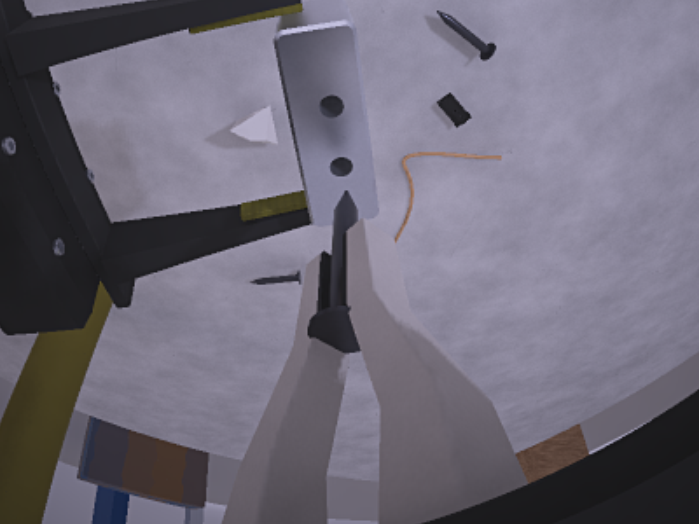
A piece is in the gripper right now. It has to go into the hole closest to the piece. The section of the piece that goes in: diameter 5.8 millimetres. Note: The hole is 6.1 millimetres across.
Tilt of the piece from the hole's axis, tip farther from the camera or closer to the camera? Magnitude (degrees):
0.8° farther
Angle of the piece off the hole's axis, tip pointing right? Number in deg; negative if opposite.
5.7
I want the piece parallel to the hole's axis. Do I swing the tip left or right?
left
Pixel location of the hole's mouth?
[341, 167]
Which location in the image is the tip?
[346, 191]
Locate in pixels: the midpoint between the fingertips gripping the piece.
[349, 253]
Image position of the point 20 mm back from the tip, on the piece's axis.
[345, 244]
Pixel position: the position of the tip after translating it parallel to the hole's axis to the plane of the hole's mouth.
[343, 170]
